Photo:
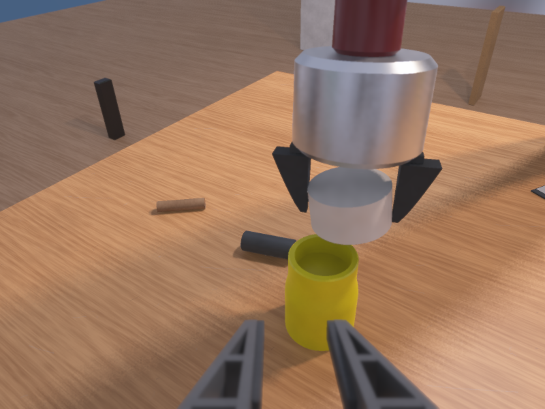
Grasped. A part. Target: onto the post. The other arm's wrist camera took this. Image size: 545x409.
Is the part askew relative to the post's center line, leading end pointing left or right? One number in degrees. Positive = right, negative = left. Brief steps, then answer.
Leading end at [350, 220]
20 mm back along its center line: [349, 197]
If it were straight, that would be at [353, 197]
The difference has a component of 3.6 px left
At about 1.47 px/mm, that's 3.6 / 1.47 = 2.4 mm
Its top leans asin(2.4 / 20) = 7° that way, so its leading end points right
=> 7
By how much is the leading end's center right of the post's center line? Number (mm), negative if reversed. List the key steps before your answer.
Leading end at [350, 220], post at [323, 255]
Gap along the axis ≈ 20.5 mm
Pushed straight on, it lands at [348, 242]
Its miss has a component of 24.1 px right
Scale that way ≈ 1.38 px/mm
Offset = 24.1 / 1.38 = 17.5 mm
=> 17.5
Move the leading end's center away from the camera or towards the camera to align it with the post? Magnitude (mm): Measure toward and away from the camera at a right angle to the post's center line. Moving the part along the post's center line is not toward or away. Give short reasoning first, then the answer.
Leading end at [350, 220], post at [323, 255]
Gap along the axis ≈ 20.5 mm
Pushed straight on, it lands at [348, 242]
Its miss has a component of 15.3 px away from the camera
Scale that way ≈ 0.9 px/mm
Offset = 15.3 / 0.9 = 17.0 mm
=> towards, 17.0 mm
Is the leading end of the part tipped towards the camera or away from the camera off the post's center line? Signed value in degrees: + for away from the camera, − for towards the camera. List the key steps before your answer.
Leading end at [350, 220]
20 mm back along its center line: [349, 197]
If it were straight, that would be at [353, 197]
The difference has a component of 0.8 px away from the camera
At about 0.82 px/mm, that's 0.8 / 0.82 = 1.0 mm
Its top leans asin(1.0 / 20) = 3° that way, so its leading end points towards the camera
=> -3
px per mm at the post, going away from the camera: 0.9
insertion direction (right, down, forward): [0.02, 0.81, 0.58]
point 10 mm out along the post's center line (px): [323, 244]
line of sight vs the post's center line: 48°
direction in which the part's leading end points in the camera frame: [0.14, 0.84, 0.52]
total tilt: 8°
